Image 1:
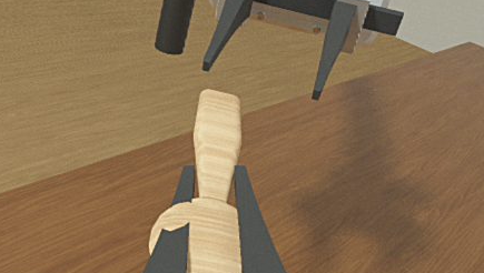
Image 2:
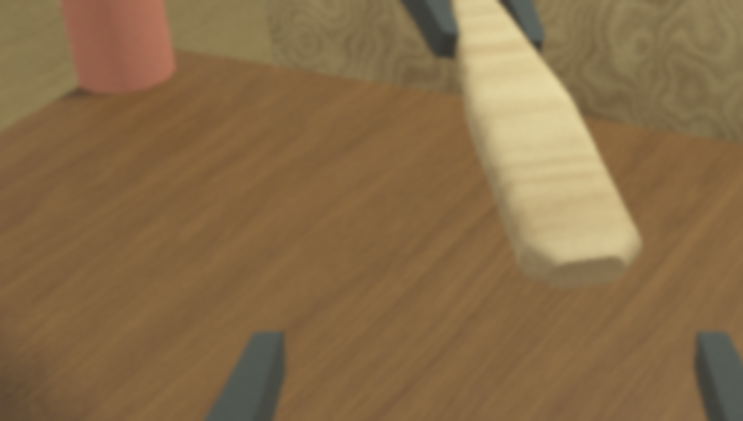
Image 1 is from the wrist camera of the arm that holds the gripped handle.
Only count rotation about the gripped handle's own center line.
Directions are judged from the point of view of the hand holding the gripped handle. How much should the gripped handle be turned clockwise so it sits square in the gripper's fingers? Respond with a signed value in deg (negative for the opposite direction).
-14
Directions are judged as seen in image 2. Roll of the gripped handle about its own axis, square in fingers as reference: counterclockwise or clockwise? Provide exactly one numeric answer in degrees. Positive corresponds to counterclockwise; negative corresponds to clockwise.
14
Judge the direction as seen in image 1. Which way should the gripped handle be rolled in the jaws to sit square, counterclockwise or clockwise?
Counterclockwise
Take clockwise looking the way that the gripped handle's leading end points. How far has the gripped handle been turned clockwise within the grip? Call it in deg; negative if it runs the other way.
14
